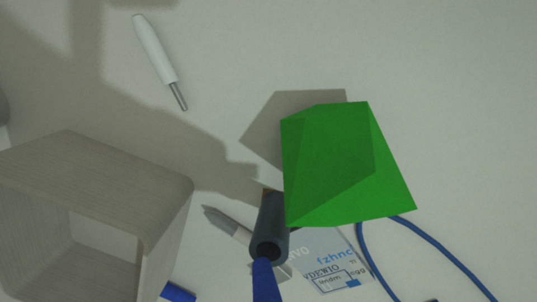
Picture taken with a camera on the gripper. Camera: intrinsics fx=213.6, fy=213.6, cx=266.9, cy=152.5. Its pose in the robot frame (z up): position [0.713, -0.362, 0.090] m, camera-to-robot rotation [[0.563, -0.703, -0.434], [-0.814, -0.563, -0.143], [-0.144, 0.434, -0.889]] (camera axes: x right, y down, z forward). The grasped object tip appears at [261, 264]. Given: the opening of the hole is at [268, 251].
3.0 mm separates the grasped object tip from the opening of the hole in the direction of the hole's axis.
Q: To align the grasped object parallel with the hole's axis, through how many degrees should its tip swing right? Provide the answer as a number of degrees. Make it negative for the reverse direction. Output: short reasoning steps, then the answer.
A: Tip at [261, 264]
20 mm back along its center line: [267, 298]
If it were straight, that would be at [254, 299]
The difference has a component of 12.2 px right
At about 2.13 px/mm, that's 12.2 / 2.13 = 5.7 mm
Its back end leans asin(5.7 / 20) = 17° that way, so its tip points left
Answer: +17
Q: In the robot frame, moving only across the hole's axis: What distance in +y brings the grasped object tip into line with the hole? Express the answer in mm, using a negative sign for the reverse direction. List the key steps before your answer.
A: Move right ≈ 2.7 mm, along [0.46, -0.89, 0.00]
Move away from the camera ≈ -7.1 mm, along [-0.88, -0.46, 0.11]
y: 2.7 × -0.89 + -7.1 × -0.46 = 0.9 mm
Answer: +0.9
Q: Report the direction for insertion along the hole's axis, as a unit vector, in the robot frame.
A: [-0.10, -0.05, -0.99]
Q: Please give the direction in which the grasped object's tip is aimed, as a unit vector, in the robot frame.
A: [-0.27, 0.18, -0.95]
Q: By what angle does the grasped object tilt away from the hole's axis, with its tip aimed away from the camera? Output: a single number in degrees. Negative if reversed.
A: +3
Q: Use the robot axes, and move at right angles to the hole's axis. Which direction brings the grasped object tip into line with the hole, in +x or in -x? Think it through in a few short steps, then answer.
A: Move right ≈ 2.7 mm, along [0.46, -0.89, 0.00]
Move away from the camera ≈ -7.1 mm, along [-0.88, -0.46, 0.11]
x: 2.7 × 0.46 + -7.1 × -0.88 = 7.5 mm
Answer: +x
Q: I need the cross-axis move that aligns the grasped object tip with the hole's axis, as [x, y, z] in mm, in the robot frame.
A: [7.5, 0.8, -0.8]
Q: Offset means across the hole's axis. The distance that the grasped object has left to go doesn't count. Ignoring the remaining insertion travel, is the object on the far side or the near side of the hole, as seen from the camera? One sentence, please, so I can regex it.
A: It is on the far side.
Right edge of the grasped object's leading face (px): [270, 264]
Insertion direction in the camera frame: [0.13, -0.33, 0.93]
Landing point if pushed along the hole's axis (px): [262, 260]
